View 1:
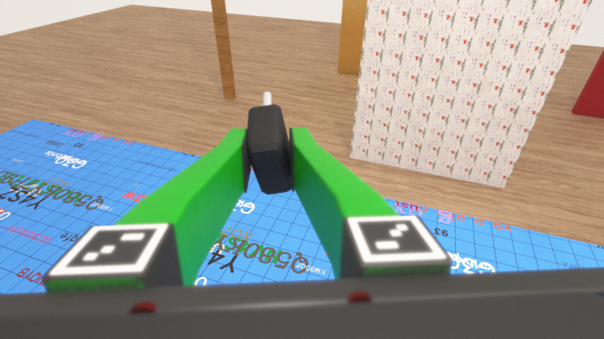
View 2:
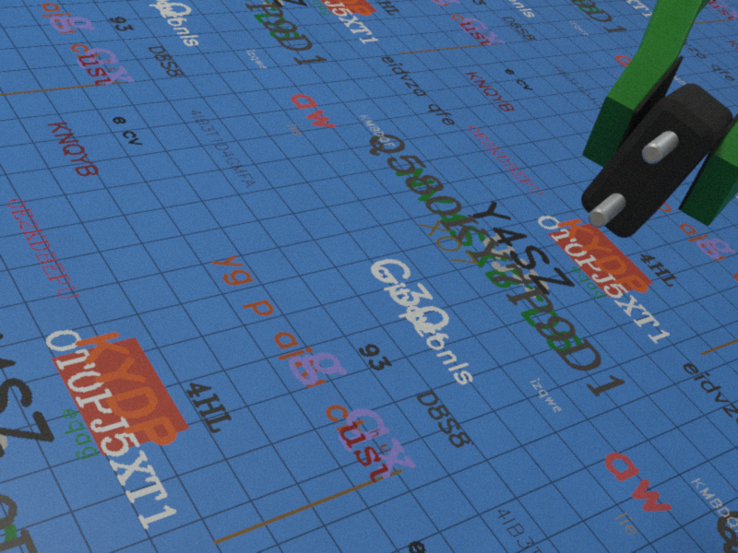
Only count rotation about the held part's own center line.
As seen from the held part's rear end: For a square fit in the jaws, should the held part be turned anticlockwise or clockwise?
Clockwise
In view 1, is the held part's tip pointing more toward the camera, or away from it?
Away
